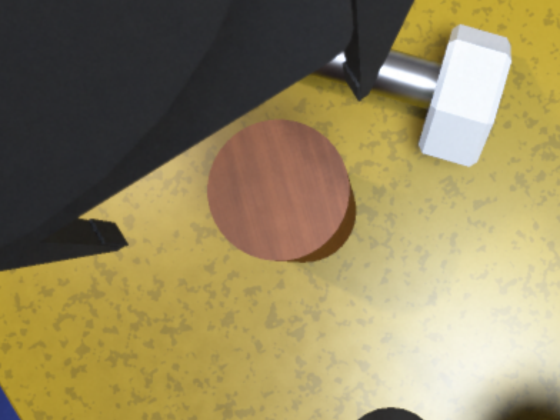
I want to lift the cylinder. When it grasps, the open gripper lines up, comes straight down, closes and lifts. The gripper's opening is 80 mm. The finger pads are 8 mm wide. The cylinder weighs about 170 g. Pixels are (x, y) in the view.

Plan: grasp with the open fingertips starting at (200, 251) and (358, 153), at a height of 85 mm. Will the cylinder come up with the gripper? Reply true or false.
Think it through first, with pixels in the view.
Way in: clear.
The fingers overlap it by 33 mm from their tips.
Width at the pads: 55 mm
Once gripped, the pads press on it head-on.
Weight: about 170 g
Center of mass: (293, 202), 1 mm horizontally from the middle of where it's gripped
The pads can hold that.
Answer: true
